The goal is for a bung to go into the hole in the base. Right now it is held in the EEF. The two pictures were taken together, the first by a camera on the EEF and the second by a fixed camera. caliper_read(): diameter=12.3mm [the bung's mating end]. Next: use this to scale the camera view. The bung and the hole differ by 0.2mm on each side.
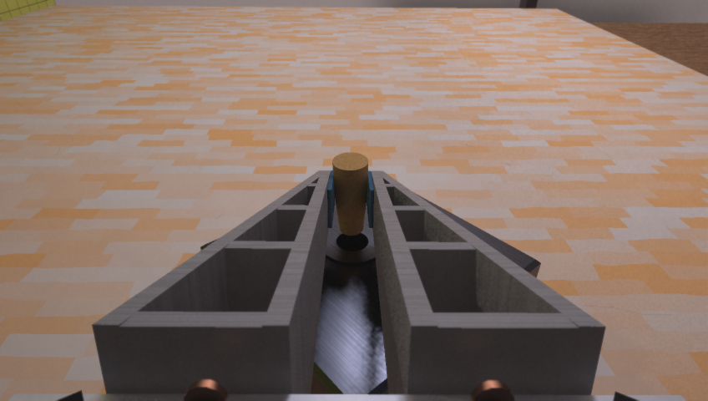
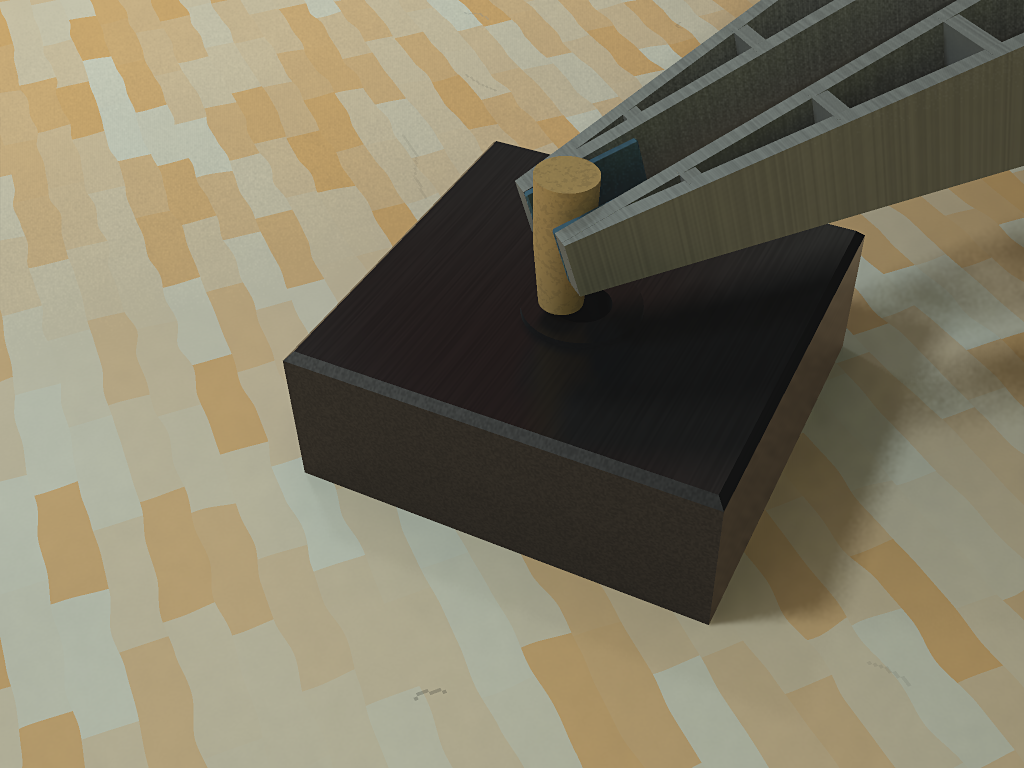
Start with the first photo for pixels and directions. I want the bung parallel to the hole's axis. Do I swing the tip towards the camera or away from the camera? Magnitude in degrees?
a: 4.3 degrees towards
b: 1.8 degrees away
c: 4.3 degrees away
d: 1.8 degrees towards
d
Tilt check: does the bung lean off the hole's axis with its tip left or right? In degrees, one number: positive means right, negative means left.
1.1
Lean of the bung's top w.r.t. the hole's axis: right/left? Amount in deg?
left, 1.1 degrees
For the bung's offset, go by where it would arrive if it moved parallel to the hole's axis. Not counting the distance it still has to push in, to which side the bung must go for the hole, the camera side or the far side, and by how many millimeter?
To the camera side, 5.0 mm.
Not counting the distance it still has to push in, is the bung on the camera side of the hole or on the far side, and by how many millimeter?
On the far side, 5.0 mm.
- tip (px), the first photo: (351, 228)
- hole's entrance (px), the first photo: (352, 241)
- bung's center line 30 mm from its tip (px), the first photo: (350, 163)
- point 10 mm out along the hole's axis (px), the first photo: (352, 220)
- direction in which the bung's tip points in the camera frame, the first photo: [0.01, 0.82, 0.57]
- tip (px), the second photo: (560, 300)
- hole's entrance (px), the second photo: (581, 303)
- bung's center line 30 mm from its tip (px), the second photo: (566, 178)
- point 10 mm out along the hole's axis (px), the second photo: (582, 265)
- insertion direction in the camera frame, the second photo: [0.02, 0.74, 0.67]
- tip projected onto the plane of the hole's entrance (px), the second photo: (560, 310)
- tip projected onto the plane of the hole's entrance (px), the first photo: (351, 233)
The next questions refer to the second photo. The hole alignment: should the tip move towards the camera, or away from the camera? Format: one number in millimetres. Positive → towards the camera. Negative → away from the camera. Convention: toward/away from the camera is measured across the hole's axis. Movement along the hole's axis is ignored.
-2.4
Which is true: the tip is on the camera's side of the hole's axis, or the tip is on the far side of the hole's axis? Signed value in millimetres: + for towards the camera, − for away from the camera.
2.4
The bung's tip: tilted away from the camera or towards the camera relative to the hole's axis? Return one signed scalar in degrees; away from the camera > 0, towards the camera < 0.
0.2
